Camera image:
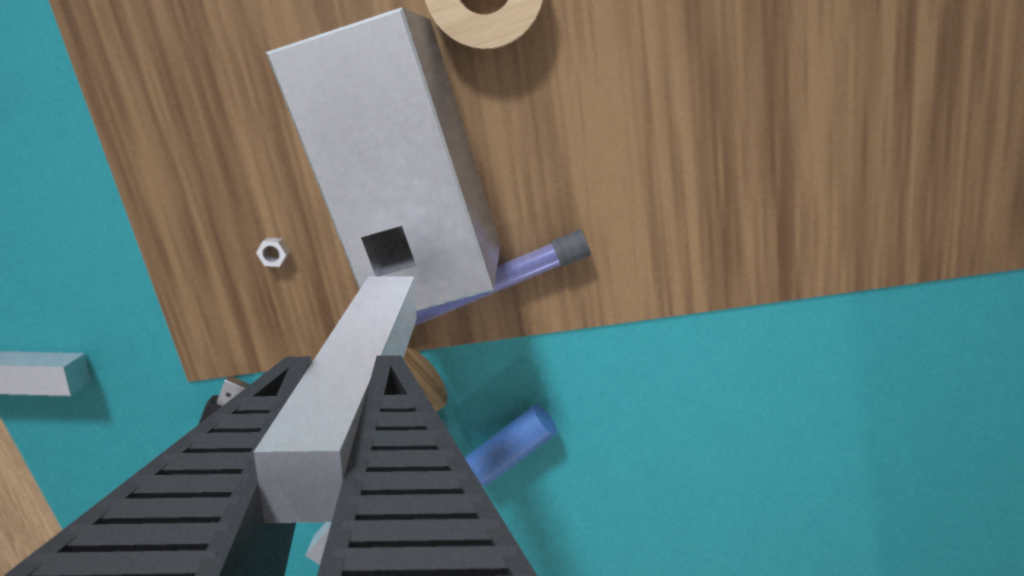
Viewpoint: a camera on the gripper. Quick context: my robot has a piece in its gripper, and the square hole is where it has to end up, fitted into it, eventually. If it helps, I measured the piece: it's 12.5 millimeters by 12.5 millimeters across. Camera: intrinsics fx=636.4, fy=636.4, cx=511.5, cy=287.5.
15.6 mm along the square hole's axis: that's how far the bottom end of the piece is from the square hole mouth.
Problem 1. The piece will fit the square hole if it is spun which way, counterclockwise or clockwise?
counterclockwise

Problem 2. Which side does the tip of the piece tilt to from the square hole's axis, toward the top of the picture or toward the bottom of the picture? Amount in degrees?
Down, 1.0°

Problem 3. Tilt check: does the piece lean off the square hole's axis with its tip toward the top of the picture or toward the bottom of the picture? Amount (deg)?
Down, 1.0°

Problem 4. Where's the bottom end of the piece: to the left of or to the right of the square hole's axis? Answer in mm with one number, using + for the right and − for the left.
3.7

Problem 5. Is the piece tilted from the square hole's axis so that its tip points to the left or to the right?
Left

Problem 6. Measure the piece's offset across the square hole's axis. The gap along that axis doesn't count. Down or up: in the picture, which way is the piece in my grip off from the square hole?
down

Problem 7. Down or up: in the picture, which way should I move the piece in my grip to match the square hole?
up

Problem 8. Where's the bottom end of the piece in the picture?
(392, 298)

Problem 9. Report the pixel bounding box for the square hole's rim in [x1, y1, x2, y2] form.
[360, 225, 416, 277]

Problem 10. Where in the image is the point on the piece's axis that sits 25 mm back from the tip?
(375, 333)

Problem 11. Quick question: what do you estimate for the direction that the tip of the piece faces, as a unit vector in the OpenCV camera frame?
[-0.02, -0.32, 0.95]

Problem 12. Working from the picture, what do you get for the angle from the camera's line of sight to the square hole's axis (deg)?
20.4°

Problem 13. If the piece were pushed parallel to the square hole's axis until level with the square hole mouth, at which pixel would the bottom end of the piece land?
(403, 279)

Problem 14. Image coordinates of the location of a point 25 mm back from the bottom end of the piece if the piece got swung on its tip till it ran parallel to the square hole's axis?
(371, 335)

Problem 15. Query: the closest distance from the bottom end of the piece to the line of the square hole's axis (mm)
9.4 mm
